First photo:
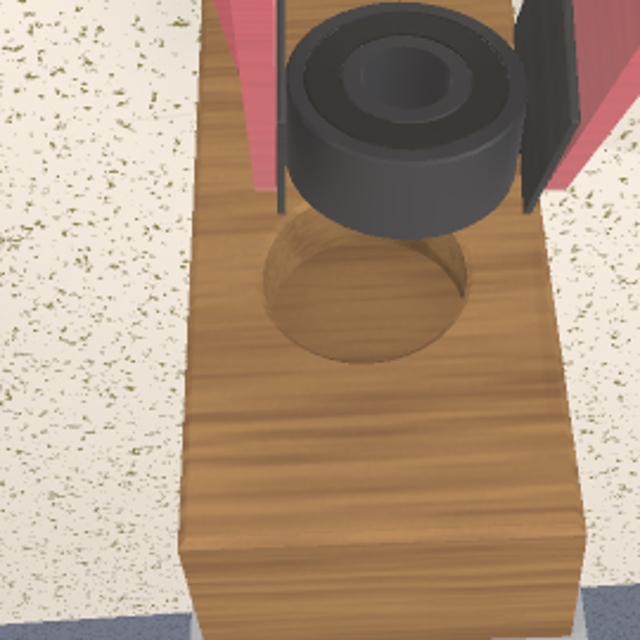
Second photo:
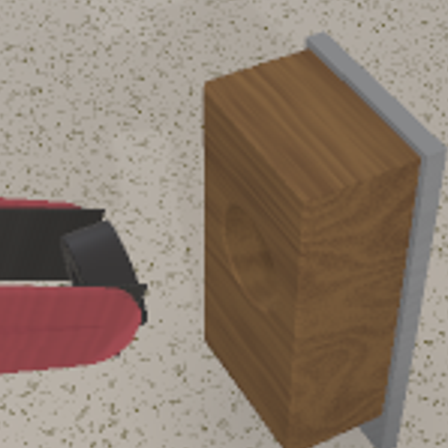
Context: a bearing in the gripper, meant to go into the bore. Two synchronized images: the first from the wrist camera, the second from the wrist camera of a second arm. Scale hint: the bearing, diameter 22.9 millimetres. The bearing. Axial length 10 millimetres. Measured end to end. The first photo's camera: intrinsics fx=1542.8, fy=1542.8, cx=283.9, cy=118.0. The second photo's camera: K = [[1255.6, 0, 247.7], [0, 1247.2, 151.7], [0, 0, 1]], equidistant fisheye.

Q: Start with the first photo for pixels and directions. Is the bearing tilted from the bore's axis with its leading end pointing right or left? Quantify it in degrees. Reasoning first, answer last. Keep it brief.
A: Leading end at [400, 152]
10 mm back along its center line: [406, 77]
If it were straight, that would be at [398, 85]
The difference has a component of 8.0 px right
At about 10.67 px/mm, that's 8.0 / 10.67 = 0.7 mm
Its tail end leans asin(0.7 / 10) = 4° that way, so its leading end points left
Answer: Left, 4°
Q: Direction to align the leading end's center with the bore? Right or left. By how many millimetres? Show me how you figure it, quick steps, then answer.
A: Leading end at [400, 152], bore at [364, 270]
Gap along the axis ≈ 26.5 mm
Pushed straight in, it lands at [405, 303]
Its miss has a component of 39.4 px right
Scale that way ≈ 8.89 px/mm
Offset = 39.4 / 8.89 = 4.4 mm
Answer: Left, 4.4 mm
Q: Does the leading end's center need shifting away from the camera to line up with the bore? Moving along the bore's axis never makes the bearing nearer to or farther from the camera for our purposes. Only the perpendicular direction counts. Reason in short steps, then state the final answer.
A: The first photo: leading end at [400, 152], bore at [364, 270]
The second photo: leading end at [125, 271], bore at [248, 258]
Let g be the gap along the axis, d the offset away from the first photo's camera, and s the offset to the right in the first photo
s ≈ 4.4 mm
In the first photo it looks 11.3 mm out along the axis: 0.58 g + 0.82 d - 0.02 s = 11.3
In the second photo it looks 24.4 mm out along the axis: 0.93 g + 0.27 d + 0.23 s = 24.4
Solving: g = 26.6 mm, d = -4.9 mm
Answer: Yes
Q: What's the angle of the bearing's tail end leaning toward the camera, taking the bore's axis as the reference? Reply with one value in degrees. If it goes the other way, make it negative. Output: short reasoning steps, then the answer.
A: Leading end at [400, 152]
10 mm back along its center line: [406, 77]
If it were straight, that would be at [398, 85]
The difference has a component of 7.4 px away from the camera
At about 7.9 px/mm, that's 7.4 / 7.9 = 0.9 mm
Its tail end leans asin(0.9 / 10) = 5° that way, so its leading end points toward the camera
Answer: -5
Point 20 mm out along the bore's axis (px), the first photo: [357, 159]
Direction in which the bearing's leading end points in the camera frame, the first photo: [0.00, 0.72, 0.69]
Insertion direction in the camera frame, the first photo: [0.08, 0.65, 0.75]
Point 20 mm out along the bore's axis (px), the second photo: [164, 290]
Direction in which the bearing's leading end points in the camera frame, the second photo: [0.90, -0.33, 0.27]
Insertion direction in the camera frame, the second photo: [0.87, -0.31, 0.39]
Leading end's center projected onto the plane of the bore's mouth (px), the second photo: [238, 229]
